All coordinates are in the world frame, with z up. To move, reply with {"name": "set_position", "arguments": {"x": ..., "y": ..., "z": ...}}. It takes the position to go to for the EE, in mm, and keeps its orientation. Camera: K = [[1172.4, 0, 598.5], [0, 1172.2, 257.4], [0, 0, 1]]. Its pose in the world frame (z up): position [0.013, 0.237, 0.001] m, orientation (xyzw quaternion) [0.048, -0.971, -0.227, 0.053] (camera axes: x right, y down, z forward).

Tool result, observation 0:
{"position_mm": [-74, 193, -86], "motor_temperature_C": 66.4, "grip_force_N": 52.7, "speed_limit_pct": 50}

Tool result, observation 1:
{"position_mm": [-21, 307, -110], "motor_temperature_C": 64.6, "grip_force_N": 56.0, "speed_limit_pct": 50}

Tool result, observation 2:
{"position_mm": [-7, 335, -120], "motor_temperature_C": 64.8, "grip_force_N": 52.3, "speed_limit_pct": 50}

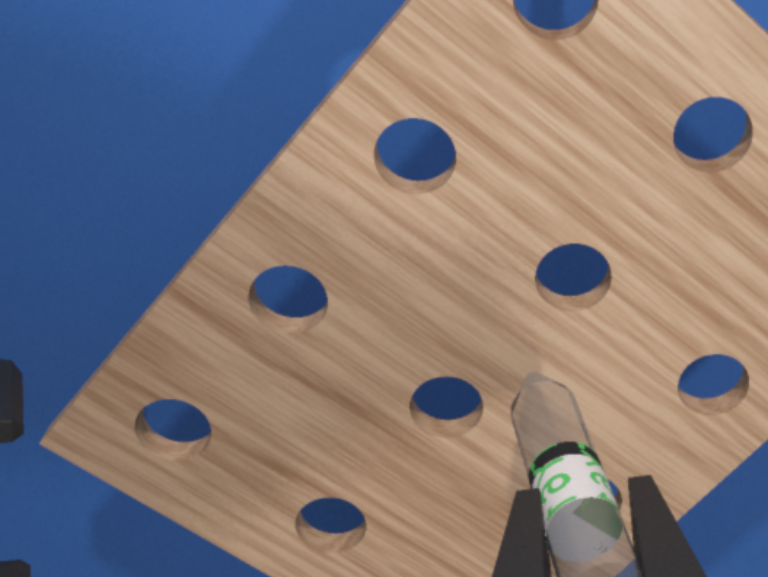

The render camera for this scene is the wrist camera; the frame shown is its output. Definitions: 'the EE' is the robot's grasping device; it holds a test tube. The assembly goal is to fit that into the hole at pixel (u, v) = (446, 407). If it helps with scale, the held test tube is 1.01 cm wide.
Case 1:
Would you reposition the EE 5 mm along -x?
{"name": "set_position", "arguments": {"x": -12, "y": 335, "z": -120}}
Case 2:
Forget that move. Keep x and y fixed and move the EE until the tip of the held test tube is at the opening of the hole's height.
{"name": "set_position", "arguments": {"x": -7, "y": 335, "z": -122}}
